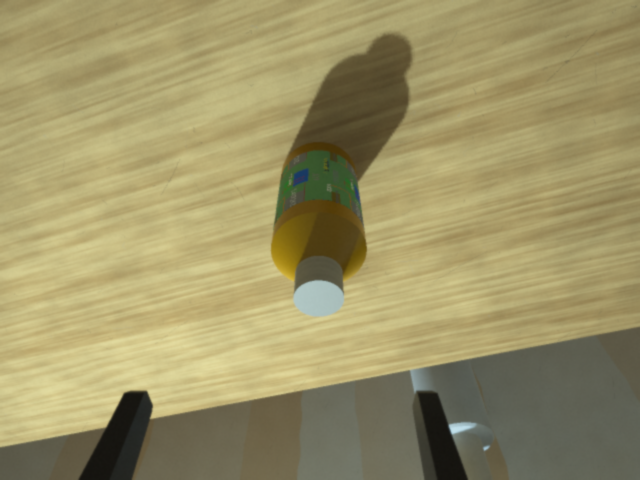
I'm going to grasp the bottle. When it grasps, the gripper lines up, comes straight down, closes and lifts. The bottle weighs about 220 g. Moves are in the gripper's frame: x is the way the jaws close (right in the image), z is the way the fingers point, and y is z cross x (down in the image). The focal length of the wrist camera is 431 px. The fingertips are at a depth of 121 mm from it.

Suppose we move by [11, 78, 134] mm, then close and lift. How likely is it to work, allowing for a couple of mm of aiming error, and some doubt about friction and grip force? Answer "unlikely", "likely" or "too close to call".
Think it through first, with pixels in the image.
Open fingertips: [261, 278] and [378, 279]
Their height above the table: 103 mm
Way in: clear.
The fingers overlap it by 34 mm from their tips.
They meet a corner or a slope.
That's too steep for friction to hold.
Answer: unlikely

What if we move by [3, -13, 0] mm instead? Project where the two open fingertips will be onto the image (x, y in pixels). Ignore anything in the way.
[150, 369] and [432, 369]

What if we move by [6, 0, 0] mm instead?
[171, 397] and [435, 398]
